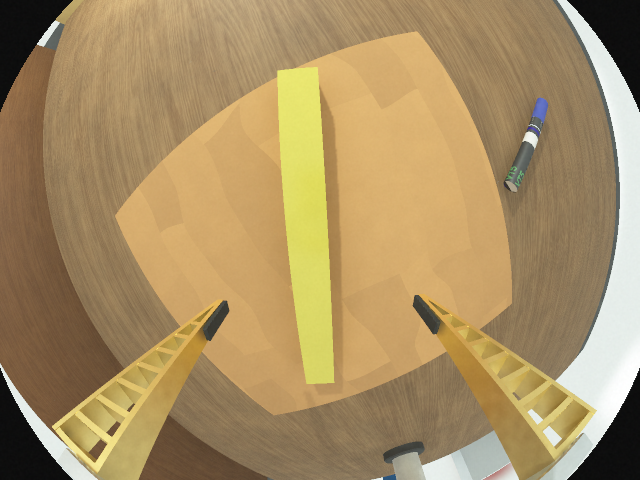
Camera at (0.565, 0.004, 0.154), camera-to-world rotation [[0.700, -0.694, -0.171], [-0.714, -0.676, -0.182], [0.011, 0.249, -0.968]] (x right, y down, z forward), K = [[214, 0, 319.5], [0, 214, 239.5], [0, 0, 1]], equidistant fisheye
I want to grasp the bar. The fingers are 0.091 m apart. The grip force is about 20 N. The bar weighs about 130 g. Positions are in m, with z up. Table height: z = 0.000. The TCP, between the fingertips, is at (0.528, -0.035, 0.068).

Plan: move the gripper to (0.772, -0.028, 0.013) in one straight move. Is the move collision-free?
Yes

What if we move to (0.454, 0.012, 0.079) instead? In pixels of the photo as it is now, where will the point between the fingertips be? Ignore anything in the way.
(168, 335)

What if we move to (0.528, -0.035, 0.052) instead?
(320, 291)

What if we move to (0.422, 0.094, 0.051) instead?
(107, 255)

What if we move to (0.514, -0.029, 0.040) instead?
(297, 289)

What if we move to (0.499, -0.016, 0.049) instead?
(261, 298)
